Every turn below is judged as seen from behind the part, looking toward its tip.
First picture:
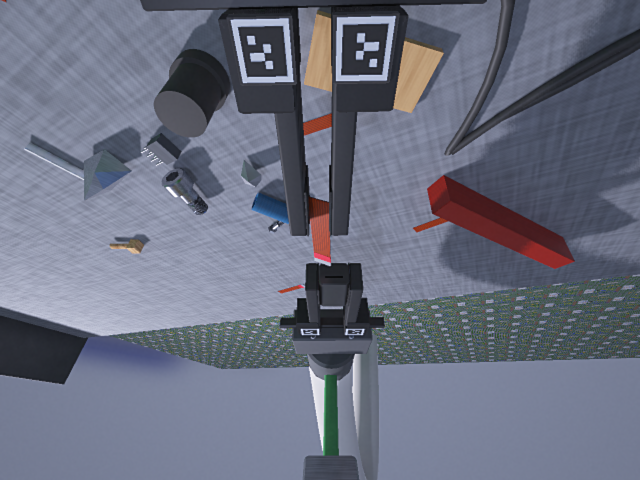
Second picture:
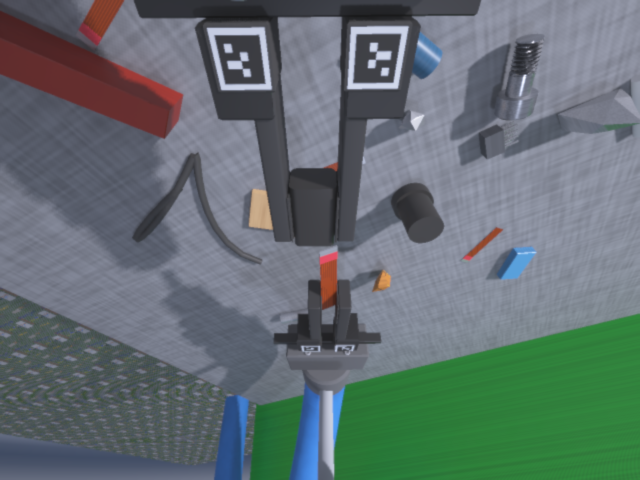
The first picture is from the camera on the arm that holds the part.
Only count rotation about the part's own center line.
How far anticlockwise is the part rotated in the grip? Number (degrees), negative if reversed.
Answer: -23

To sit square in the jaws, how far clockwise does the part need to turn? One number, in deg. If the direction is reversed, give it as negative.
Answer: -23
